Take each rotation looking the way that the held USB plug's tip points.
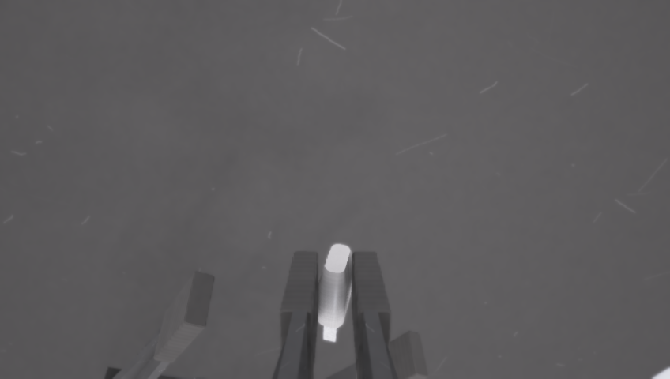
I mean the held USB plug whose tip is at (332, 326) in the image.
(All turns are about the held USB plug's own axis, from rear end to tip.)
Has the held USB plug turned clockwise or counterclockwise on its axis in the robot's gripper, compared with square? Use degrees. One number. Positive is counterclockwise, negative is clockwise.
-13
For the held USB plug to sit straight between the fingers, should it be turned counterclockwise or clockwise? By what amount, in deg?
13° counterclockwise
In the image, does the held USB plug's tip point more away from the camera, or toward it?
Away
